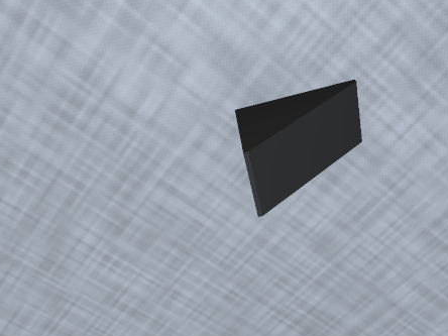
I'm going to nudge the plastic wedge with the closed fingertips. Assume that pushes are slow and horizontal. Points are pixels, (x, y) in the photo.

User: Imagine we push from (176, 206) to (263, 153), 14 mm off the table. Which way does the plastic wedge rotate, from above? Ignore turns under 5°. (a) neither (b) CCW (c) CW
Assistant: a
